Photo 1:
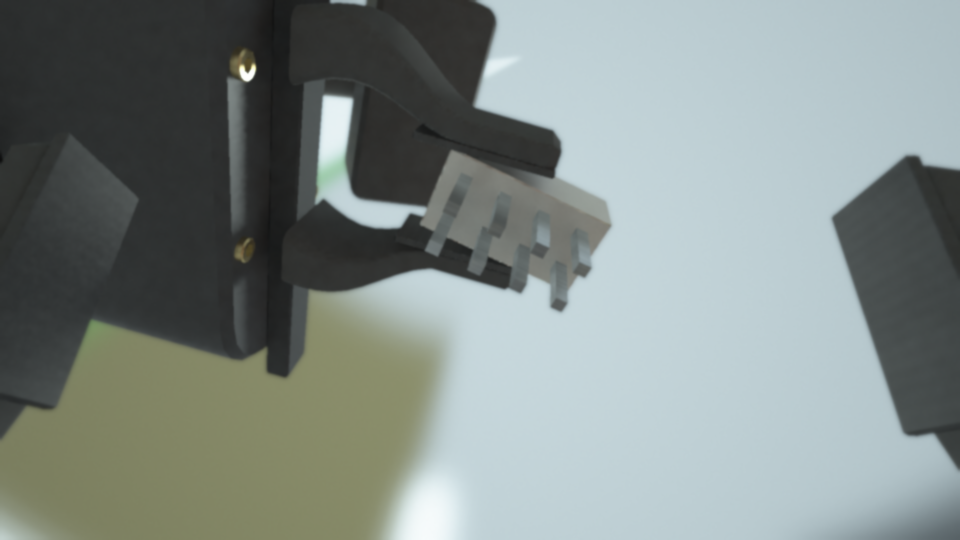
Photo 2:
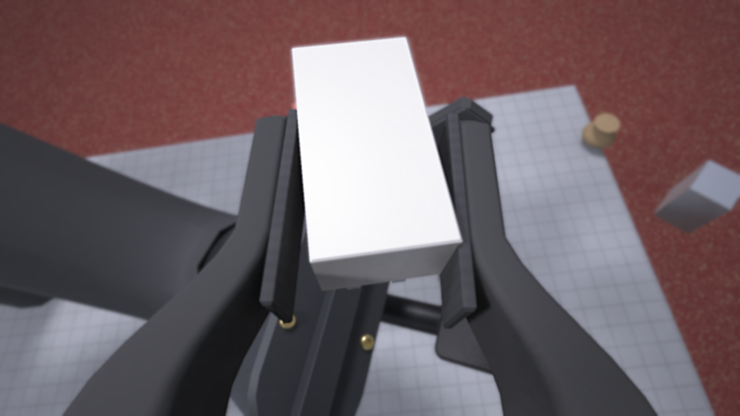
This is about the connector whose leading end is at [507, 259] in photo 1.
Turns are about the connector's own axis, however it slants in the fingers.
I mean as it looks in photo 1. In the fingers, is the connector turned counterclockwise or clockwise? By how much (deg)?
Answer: Clockwise, 10°
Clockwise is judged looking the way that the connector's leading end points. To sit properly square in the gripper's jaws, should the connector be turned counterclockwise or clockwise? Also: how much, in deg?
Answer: Clockwise, 10°
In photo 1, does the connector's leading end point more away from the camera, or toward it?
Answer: Toward
